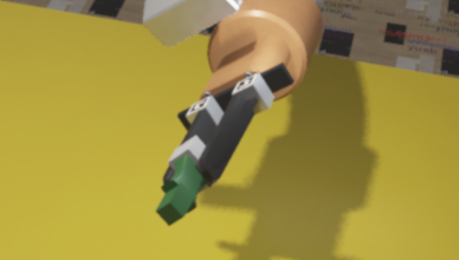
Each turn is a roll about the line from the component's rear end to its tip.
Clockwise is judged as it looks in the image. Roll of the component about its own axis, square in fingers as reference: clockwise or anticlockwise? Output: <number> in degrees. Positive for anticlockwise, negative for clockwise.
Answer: +9
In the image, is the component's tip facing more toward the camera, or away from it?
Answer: toward
